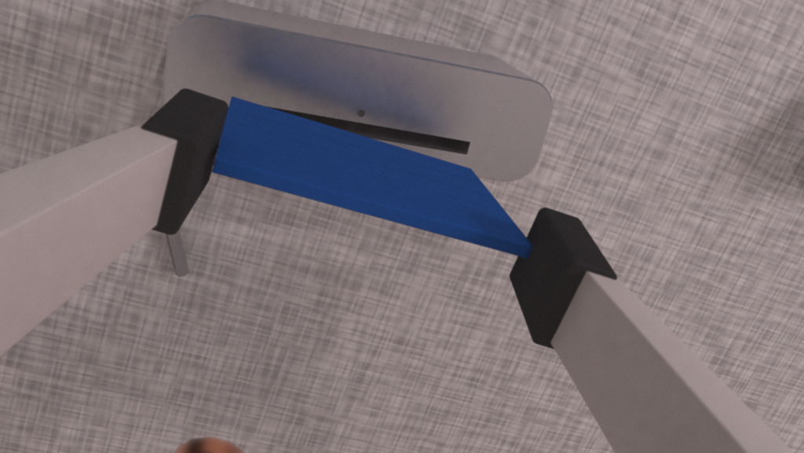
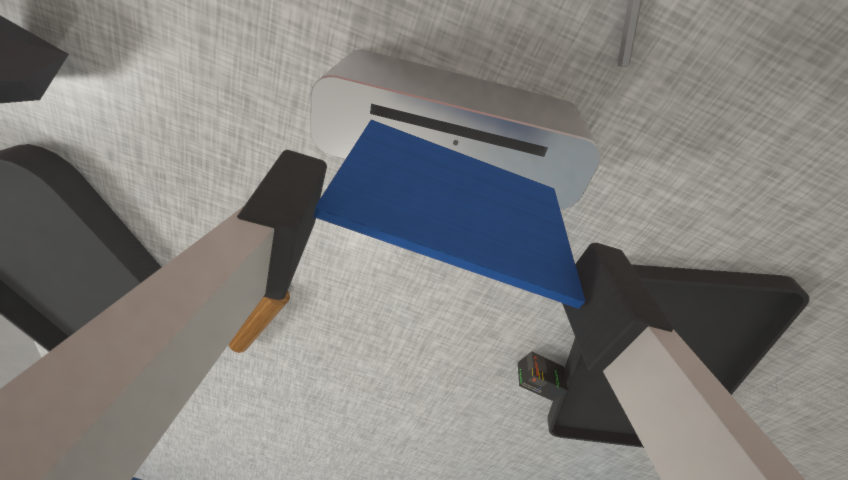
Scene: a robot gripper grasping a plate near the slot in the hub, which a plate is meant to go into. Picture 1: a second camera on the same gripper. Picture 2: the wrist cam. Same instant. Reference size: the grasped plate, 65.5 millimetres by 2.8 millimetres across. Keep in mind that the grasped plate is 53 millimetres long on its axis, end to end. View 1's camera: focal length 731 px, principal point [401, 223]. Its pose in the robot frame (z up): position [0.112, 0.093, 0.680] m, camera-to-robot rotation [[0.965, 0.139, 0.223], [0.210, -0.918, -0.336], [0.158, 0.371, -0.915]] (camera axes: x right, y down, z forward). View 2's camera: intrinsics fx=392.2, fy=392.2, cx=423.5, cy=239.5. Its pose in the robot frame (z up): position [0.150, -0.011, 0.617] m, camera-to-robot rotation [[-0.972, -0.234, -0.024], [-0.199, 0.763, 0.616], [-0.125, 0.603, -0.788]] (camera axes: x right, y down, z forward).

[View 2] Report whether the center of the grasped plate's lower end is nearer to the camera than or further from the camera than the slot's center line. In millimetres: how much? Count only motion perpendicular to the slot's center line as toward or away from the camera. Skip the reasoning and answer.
Further, 2.1 mm
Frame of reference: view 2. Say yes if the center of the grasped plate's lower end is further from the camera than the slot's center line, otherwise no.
Yes
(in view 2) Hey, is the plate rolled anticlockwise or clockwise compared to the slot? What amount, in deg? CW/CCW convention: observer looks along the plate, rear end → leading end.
Clockwise, 7.3 degrees
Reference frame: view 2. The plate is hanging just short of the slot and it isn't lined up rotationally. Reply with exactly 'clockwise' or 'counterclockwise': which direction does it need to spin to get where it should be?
counterclockwise
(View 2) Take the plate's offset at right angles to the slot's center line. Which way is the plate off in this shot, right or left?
It's off to the right.
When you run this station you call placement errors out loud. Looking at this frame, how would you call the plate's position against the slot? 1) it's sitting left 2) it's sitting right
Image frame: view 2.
2
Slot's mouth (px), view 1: [358, 129]
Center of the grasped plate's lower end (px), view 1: [355, 138]
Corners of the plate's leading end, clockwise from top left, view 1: [231, 96], [470, 168], [467, 177], [228, 106]
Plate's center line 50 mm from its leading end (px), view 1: [380, 206]
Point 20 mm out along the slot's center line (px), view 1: [366, 148]
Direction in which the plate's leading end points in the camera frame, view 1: [-0.16, -0.37, 0.91]
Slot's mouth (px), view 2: [458, 130]
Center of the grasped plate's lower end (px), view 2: [463, 158]
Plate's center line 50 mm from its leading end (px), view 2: [453, 251]
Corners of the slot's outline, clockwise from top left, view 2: [371, 103], [548, 147], [544, 157], [369, 113]
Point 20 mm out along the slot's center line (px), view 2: [455, 154]
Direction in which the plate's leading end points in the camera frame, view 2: [0.13, -0.60, 0.79]
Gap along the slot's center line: 18.0 mm
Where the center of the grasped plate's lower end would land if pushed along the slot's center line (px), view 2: [465, 136]
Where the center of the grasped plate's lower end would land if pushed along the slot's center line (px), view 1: [348, 121]
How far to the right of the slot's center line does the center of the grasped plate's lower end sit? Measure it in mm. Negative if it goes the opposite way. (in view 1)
-1.7
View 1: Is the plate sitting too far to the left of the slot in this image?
Yes
